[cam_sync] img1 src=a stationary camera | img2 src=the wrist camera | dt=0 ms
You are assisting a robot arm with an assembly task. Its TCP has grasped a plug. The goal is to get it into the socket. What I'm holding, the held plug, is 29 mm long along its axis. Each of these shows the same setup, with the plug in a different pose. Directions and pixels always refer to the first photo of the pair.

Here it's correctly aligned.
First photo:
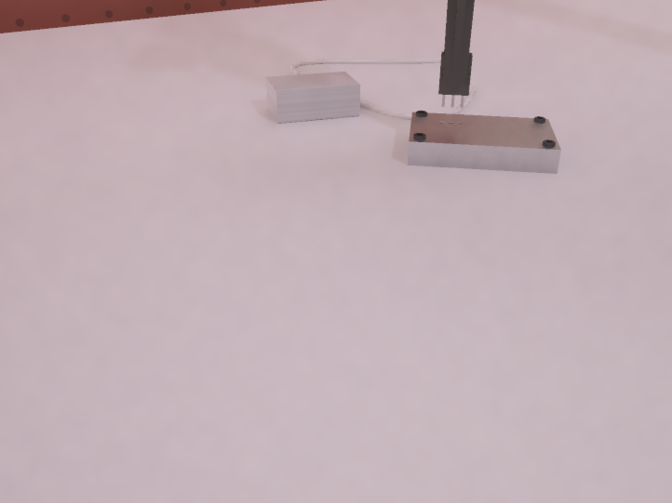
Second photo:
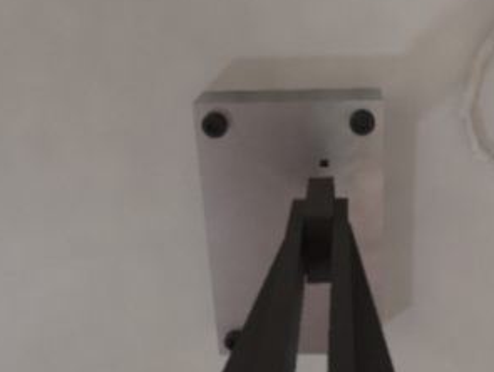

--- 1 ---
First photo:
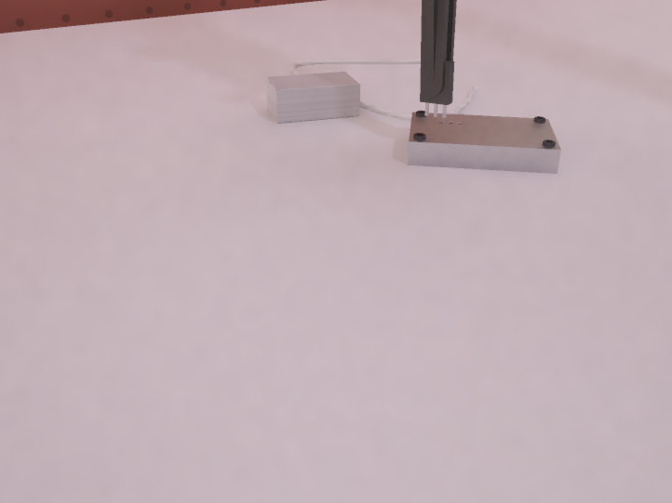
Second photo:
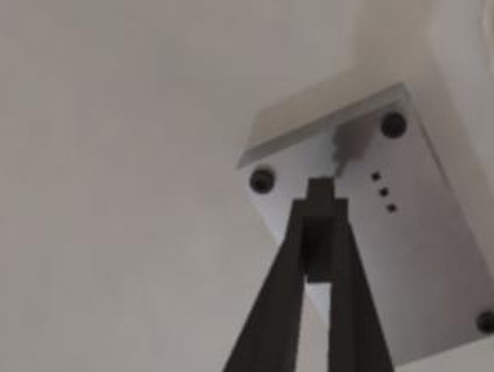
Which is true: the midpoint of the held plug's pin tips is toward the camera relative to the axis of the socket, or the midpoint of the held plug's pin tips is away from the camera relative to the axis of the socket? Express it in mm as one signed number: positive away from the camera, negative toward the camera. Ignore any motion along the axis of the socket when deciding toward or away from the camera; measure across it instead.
-12.9
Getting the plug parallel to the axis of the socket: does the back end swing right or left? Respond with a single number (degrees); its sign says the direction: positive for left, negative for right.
-2
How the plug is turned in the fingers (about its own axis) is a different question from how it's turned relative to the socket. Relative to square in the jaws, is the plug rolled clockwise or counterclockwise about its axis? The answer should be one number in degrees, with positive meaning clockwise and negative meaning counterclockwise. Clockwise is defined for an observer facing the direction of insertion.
0
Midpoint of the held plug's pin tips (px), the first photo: (435, 116)
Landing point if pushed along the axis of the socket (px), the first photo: (434, 129)
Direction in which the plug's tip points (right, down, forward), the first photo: [0.01, 0.91, 0.41]
